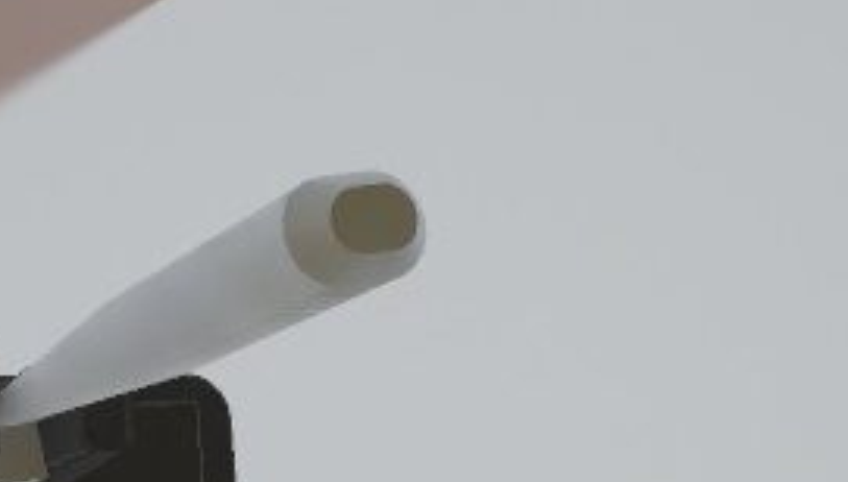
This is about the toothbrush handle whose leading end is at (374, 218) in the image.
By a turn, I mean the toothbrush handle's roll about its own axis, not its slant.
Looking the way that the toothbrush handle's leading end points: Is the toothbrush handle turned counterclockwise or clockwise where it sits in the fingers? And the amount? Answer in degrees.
Clockwise, 9°

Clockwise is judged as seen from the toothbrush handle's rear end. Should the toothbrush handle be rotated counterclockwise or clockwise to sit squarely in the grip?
Counterclockwise

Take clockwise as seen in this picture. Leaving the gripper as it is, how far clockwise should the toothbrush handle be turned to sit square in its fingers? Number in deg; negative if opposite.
9

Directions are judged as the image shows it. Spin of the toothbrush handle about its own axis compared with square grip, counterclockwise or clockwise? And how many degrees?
Counterclockwise, 9°
